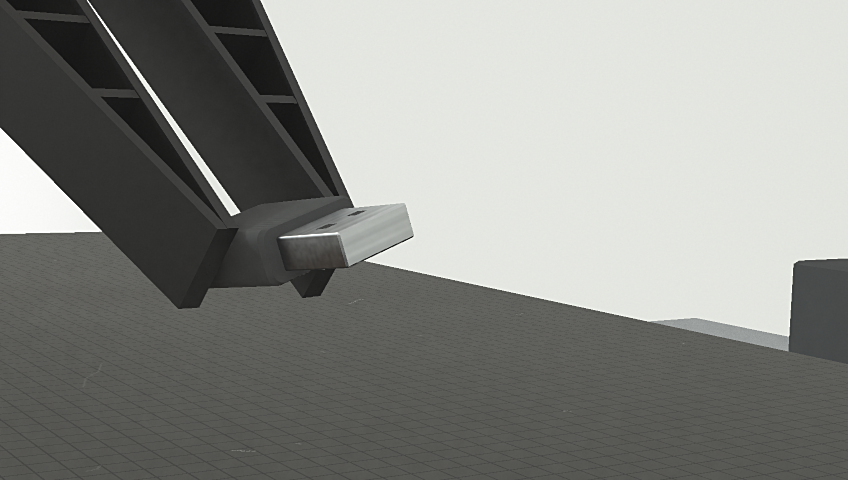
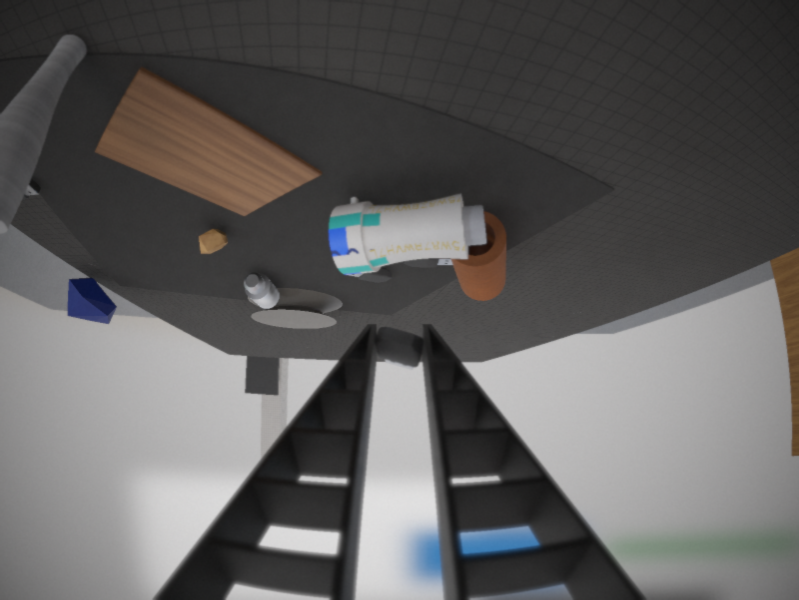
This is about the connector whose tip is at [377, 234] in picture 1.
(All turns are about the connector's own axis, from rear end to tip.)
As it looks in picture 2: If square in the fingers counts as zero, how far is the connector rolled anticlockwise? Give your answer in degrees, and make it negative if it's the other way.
-16
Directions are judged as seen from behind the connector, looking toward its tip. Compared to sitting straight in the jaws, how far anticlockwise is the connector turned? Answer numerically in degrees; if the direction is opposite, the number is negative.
-16
